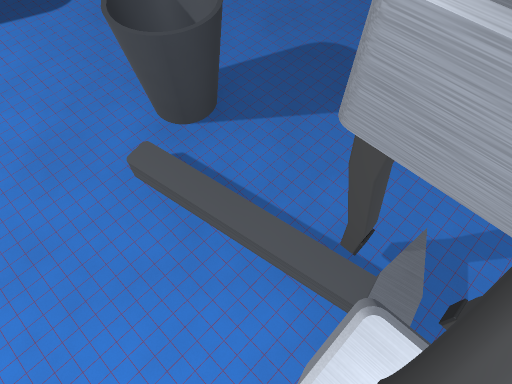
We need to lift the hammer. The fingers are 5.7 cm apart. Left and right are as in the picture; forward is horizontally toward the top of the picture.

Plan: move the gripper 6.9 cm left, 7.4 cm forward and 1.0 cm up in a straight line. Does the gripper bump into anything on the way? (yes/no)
yes
